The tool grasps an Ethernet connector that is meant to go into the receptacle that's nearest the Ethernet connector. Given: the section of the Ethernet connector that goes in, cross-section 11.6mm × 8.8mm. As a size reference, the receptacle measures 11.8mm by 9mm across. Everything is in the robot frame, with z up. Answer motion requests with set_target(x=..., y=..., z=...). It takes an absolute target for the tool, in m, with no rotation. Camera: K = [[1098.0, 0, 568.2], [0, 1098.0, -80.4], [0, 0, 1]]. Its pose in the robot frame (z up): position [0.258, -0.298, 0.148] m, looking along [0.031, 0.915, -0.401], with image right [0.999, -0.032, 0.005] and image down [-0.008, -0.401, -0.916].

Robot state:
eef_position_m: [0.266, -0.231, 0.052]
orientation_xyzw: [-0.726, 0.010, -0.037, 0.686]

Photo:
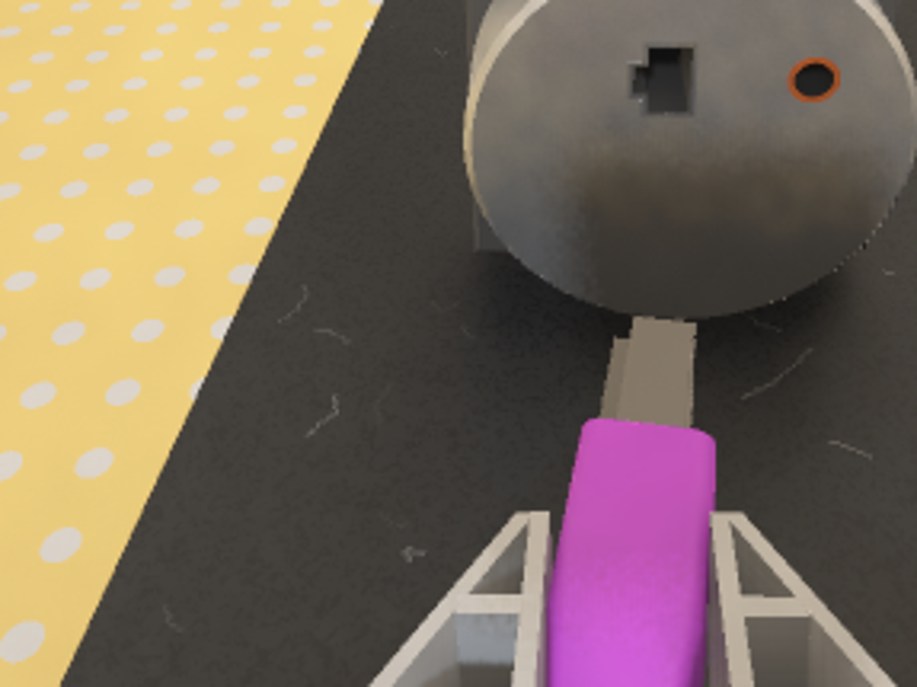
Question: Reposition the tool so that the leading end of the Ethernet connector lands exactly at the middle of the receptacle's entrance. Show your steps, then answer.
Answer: Now at [0.266, -0.231, 0.052]
Move by [0.007, 0.053, 0.003]
x: 0.266 + 0.007 = 0.273
y: -0.231 + 0.053 = -0.178
z: 0.052 + 0.003 = 0.055
=> set_target(x=0.273, y=-0.178, z=0.055)
